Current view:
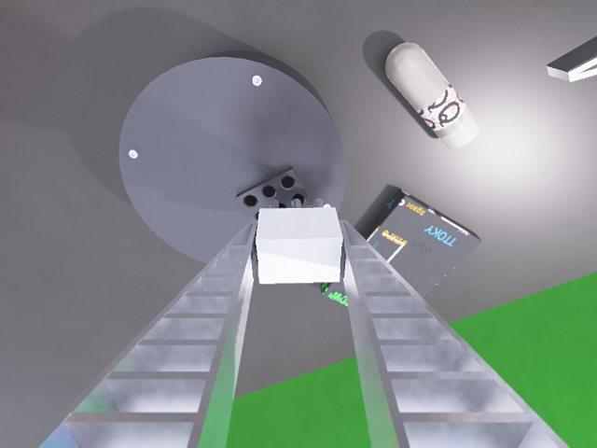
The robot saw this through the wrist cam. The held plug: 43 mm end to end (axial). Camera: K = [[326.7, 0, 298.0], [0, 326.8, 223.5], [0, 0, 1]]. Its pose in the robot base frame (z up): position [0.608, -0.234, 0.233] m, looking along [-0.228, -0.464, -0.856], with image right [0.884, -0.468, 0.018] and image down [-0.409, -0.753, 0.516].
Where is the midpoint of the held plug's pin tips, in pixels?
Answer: [296, 212]

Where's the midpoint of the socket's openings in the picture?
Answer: [274, 200]

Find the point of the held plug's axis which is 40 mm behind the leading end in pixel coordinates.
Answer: [299, 257]

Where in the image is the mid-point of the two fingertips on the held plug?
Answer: [298, 230]

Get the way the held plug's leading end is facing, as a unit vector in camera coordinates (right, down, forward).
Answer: [-0.04, -0.55, 0.84]

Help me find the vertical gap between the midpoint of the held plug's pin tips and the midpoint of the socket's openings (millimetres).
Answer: 6.2 mm

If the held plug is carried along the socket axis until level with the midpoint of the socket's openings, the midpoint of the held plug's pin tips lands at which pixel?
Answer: [296, 206]

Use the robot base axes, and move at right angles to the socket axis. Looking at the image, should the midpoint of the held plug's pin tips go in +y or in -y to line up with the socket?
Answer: +y

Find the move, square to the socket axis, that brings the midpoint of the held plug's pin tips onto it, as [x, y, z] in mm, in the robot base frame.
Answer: [-9.2, 9.2, 0.0]

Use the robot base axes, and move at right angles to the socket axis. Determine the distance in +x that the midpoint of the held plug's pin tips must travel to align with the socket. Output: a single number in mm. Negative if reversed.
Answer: -9.2

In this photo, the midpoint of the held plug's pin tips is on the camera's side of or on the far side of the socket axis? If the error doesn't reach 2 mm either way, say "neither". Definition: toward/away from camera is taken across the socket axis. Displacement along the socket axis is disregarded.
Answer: Far side

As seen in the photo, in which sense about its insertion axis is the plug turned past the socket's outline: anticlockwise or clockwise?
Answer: clockwise

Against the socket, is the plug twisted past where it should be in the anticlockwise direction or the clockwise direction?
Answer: clockwise

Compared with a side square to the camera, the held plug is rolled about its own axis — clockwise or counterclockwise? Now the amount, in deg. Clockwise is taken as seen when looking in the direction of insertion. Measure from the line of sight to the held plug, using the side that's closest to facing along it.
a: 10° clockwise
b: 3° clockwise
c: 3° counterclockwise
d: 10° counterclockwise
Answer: b

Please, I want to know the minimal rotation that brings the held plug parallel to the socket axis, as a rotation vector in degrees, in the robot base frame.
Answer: [-2, 0, 0]

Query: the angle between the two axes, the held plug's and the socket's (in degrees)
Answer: 2°
